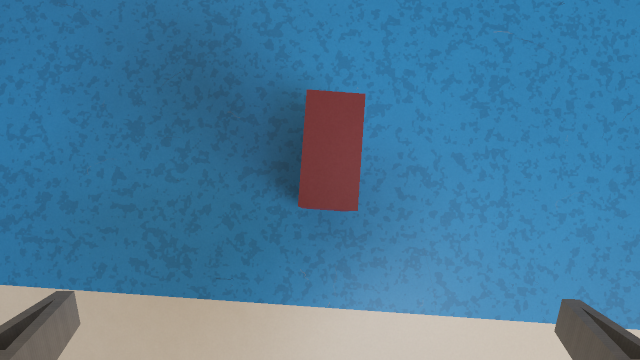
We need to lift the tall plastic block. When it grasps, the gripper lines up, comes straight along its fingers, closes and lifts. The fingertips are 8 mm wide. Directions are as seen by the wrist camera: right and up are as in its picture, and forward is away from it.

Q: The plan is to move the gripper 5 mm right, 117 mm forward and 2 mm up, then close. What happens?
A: The fingers miss it, and close on air.

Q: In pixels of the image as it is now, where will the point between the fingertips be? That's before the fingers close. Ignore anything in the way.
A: [330, 234]

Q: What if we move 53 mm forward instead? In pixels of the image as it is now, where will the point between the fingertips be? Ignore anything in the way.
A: [319, 265]

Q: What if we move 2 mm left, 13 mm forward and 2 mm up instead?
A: [309, 286]

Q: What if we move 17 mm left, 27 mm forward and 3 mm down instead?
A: [256, 293]

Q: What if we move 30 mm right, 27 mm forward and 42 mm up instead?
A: [431, 123]

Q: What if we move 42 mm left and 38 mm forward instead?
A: [175, 275]

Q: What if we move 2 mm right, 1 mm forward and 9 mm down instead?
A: [329, 350]
